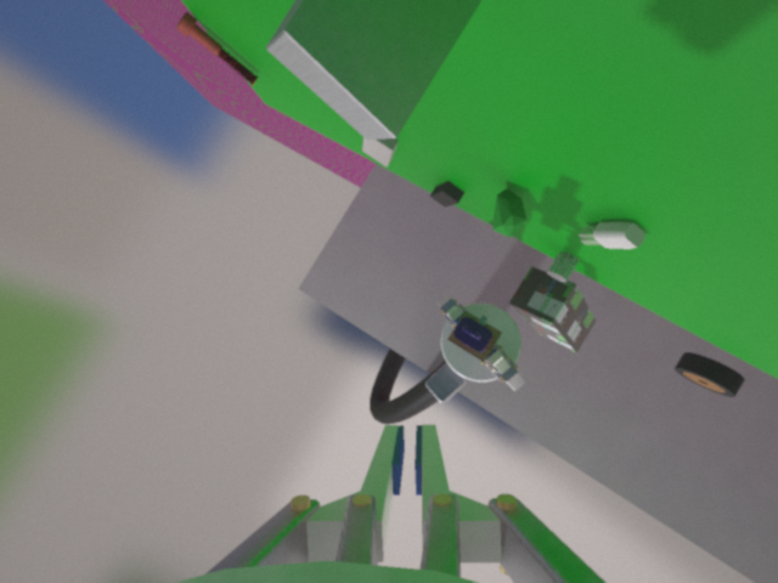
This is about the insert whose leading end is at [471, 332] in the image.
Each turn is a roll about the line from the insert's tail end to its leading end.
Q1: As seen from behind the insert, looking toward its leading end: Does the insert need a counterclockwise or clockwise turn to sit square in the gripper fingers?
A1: counterclockwise
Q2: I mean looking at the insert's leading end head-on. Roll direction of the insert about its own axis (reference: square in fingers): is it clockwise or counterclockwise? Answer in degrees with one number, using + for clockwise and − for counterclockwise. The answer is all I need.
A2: -18
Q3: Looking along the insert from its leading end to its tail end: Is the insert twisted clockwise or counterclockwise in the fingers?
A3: counterclockwise
